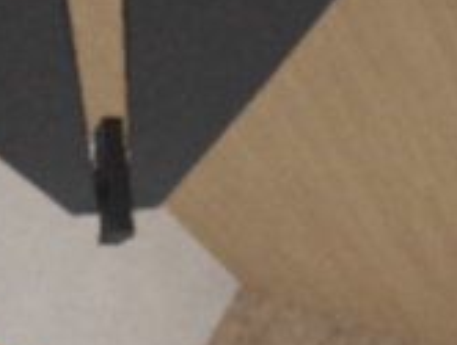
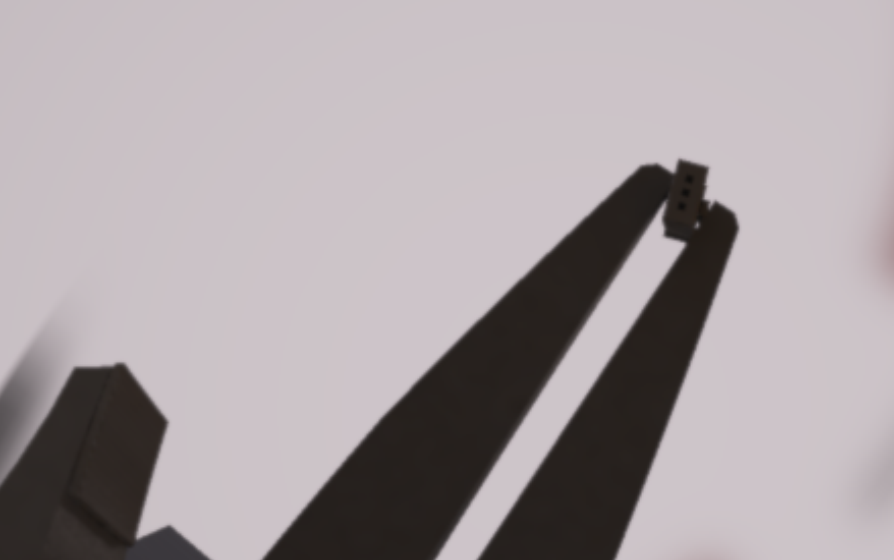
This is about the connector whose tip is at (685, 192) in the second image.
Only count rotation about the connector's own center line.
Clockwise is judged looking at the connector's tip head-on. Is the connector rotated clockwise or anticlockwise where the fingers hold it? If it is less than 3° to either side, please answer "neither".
anticlockwise
